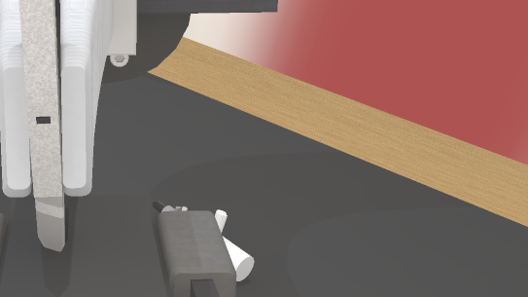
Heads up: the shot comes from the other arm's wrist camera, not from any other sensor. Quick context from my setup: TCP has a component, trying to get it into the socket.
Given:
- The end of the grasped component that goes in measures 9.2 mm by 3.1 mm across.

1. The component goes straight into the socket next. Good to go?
Not yet. Tilt the component's rear end 18° farther from the camera, pivoting on its tip. Move the component 4.3 mm farther from the camera. Then slide it straight in.
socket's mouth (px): [54, 224]
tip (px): [52, 232]
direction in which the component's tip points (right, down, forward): [0.03, 0.83, 0.55]
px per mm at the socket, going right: 7.9
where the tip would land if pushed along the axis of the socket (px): [52, 240]
